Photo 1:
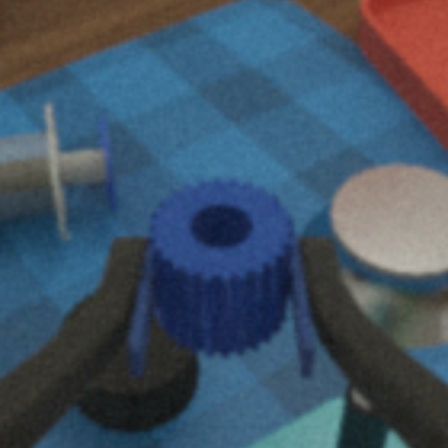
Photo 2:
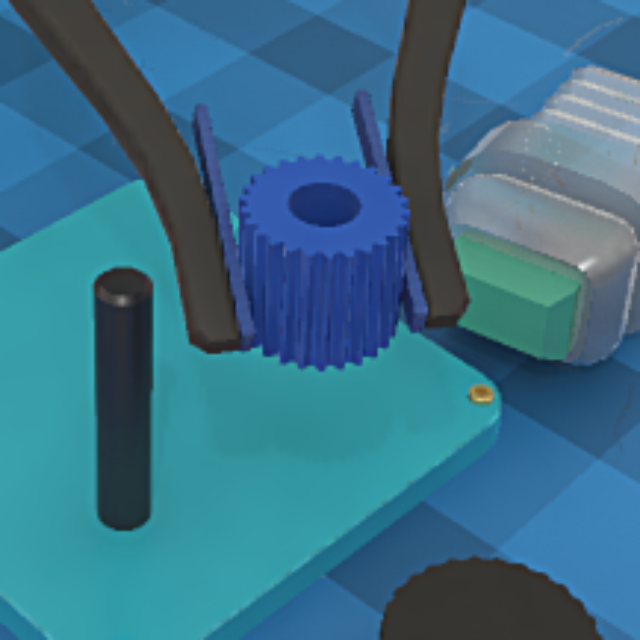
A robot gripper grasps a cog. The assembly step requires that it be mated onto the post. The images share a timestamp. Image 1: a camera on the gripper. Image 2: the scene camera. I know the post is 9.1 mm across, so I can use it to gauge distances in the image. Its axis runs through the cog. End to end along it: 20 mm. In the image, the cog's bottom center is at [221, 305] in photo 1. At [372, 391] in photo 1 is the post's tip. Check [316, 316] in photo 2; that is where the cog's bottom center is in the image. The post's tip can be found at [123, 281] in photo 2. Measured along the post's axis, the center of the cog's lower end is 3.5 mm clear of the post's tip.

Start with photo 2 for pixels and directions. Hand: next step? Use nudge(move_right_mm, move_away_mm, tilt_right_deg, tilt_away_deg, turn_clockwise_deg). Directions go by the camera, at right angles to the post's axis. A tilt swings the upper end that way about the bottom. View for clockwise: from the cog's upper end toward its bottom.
nudge(-28.8, 10.8, 0, 0, 0)
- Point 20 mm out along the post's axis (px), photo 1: [387, 318]
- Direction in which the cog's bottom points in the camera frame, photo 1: [0.00, 0.78, 0.63]
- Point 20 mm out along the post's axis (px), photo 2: [122, 174]
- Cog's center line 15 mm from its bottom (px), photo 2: [322, 234]
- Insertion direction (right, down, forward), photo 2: [-0.02, 0.83, 0.56]
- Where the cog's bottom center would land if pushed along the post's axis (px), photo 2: [315, 334]
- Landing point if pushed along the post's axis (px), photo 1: [221, 318]

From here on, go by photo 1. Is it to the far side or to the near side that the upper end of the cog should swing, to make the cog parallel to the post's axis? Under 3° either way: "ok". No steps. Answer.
ok
